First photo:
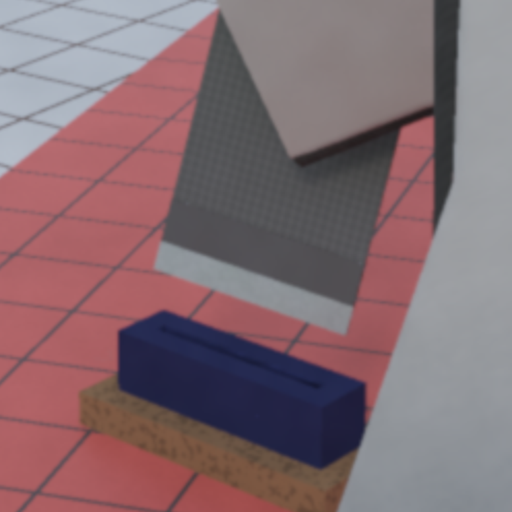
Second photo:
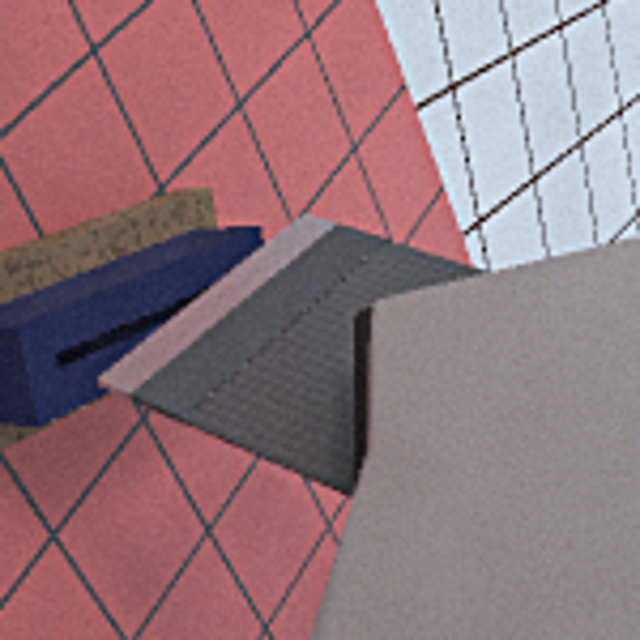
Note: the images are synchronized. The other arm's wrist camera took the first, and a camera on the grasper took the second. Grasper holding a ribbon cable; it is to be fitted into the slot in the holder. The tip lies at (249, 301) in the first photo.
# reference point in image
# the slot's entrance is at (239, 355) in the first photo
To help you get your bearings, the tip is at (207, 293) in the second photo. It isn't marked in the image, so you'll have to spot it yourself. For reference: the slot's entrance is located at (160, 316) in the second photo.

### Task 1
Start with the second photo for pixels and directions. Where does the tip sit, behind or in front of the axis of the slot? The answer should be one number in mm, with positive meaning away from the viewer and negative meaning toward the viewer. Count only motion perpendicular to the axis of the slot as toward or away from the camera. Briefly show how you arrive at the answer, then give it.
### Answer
The second photo: tip at (207, 293), slot at (160, 316)
The first photo: tip at (249, 301), slot at (239, 355)
Let g be the gap along the axis, d the offset away from the second photo's camera, and s the offset downward in the second photo
s ≈ -2.2 mm
In the second photo it looks 4.3 mm out along the axis: 0.75 g + 0.66 d + 0.01 s = 4.3
In the first photo it looks 1.4 mm across the axis (right is positive): -0.54 d + 0.84 s = 1.4
Solving: g = 11.1 mm, d = -6.0 mm
=> -6.0
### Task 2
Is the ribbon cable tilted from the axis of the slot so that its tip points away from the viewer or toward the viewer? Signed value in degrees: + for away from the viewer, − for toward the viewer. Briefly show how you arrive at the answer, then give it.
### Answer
If it were straight, the ribbon cable would be seen about 51° from end-on
It's seen about 51° from end-on
Its tail end leans 51 - 51 = 0°
=> 0
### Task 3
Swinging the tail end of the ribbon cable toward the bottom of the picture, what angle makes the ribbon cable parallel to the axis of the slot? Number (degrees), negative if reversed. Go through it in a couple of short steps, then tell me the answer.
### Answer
Tip at (207, 293)
10 mm back along its center line: (293, 325)
If it were straight, that would be at (298, 293)
The difference has a component of 31.8 px toward the bottom of the picture
At about 11.7 px/mm, that's 31.8 / 11.7 = 2.7 mm
Its tail end leans asin(2.7 / 10) = 16° that way, so its tip points toward the top of the picture
=> -16
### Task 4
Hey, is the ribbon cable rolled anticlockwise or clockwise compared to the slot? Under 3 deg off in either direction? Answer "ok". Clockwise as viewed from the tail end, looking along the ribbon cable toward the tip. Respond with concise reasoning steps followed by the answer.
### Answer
Across its tip, its midline runs from (101, 379) to (302, 218)
Matched to the slot, that would run from (95, 337) to (304, 257)
So it's rolled about 17° anticlockwise
=> anticlockwise
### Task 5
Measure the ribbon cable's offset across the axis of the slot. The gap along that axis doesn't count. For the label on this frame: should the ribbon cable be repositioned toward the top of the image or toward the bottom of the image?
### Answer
Bottom
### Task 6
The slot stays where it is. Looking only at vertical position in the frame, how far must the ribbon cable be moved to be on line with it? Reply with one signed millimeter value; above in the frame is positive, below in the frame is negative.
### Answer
-2.2 mm
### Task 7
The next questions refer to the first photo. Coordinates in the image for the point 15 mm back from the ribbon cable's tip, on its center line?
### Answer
(276, 194)
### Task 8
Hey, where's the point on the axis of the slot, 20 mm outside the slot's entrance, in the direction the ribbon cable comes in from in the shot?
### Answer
(239, 221)
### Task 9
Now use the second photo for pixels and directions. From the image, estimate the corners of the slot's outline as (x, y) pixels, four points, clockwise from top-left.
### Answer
(58, 356), (245, 272), (247, 283), (61, 369)
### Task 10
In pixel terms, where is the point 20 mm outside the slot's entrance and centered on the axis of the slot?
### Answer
(328, 318)
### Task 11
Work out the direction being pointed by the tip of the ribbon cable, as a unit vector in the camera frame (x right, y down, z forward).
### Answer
[-0.80, -0.30, 0.53]
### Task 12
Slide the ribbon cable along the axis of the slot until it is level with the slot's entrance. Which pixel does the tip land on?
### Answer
(118, 294)
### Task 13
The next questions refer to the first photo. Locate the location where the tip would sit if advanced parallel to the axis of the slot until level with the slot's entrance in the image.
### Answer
(249, 375)
